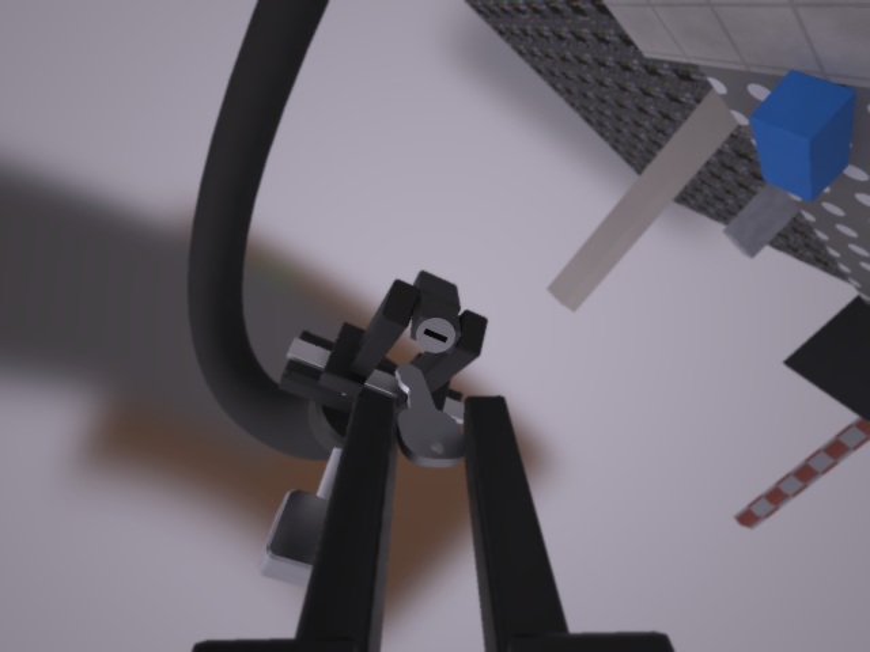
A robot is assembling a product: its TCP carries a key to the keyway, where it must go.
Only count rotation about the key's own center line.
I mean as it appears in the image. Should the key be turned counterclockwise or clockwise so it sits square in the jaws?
counterclockwise
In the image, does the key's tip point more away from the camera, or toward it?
away
